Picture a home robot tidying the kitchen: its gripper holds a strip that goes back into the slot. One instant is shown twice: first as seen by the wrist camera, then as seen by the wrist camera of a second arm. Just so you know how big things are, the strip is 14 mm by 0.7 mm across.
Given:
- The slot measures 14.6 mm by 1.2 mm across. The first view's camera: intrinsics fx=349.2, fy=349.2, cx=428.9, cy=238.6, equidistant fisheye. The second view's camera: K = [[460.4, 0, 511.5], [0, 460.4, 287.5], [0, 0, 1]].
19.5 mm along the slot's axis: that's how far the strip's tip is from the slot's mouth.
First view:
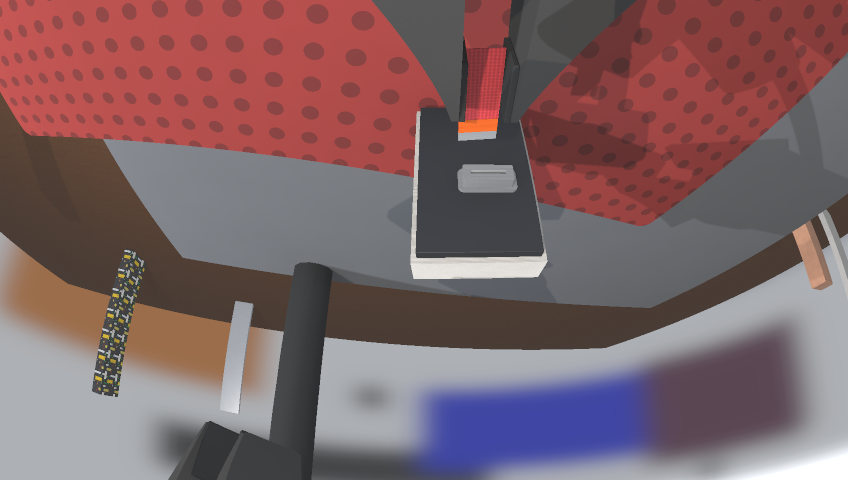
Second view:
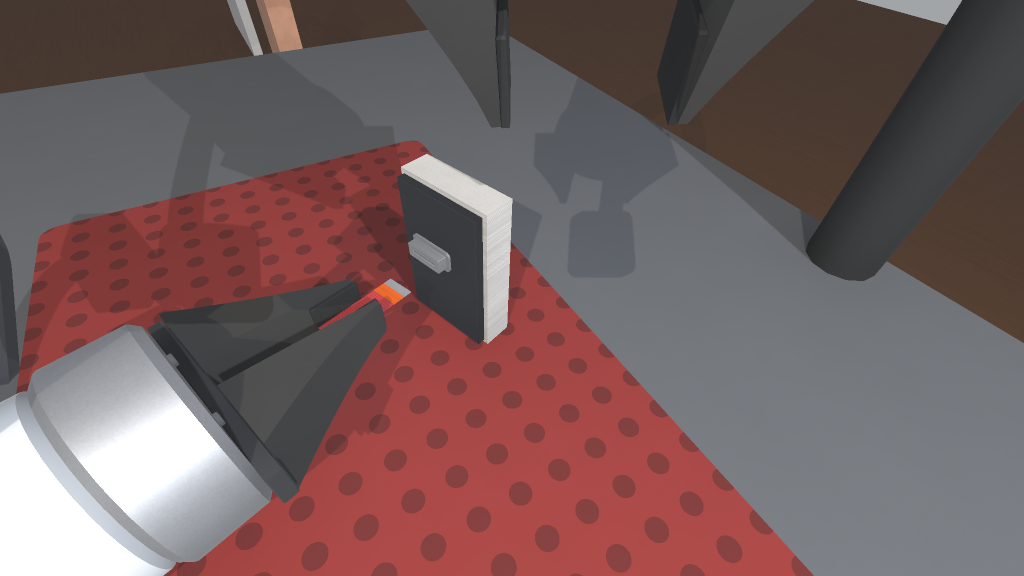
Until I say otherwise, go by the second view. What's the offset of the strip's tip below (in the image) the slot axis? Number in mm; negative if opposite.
4.7
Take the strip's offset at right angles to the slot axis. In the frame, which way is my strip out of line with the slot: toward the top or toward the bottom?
bottom
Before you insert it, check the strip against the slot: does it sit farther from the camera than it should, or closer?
Closer
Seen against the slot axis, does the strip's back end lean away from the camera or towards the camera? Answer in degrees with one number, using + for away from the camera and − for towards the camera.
0
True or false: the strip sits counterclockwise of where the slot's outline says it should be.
True.
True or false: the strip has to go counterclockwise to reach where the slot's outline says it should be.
False.
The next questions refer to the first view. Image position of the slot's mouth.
(488, 171)
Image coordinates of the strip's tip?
(476, 138)
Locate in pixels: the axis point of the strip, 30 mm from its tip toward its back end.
(481, 72)
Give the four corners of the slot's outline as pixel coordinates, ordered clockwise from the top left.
(471, 170), (505, 171), (505, 173), (471, 173)
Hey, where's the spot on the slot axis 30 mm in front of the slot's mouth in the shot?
(496, 118)
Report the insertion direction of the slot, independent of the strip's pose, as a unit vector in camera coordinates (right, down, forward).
[0.04, 0.47, 0.88]
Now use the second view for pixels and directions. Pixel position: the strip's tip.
(400, 285)
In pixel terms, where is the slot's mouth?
(423, 258)
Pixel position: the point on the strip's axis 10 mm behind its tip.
(383, 297)
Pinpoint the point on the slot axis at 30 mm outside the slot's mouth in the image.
(373, 290)
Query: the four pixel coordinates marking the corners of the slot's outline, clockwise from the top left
(413, 250), (433, 264), (433, 265), (413, 252)
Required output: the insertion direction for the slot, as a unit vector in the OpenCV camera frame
[0.65, -0.53, 0.54]
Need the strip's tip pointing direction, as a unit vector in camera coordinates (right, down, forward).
[0.64, -0.54, 0.55]
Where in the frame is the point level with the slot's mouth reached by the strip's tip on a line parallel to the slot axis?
(432, 264)
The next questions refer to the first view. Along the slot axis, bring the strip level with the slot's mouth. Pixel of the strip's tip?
(473, 171)
